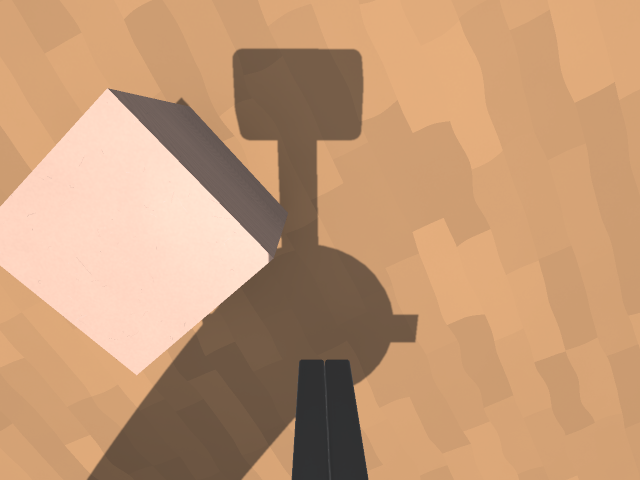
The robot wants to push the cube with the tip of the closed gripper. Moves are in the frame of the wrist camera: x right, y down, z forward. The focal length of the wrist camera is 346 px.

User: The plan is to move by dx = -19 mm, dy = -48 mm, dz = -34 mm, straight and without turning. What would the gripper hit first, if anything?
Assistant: The cube

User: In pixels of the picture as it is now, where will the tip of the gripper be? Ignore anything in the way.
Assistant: (251, 253)

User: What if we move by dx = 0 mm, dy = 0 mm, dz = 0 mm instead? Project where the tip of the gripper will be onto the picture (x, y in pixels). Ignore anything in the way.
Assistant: (323, 384)

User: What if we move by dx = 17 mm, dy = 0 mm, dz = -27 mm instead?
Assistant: (387, 424)
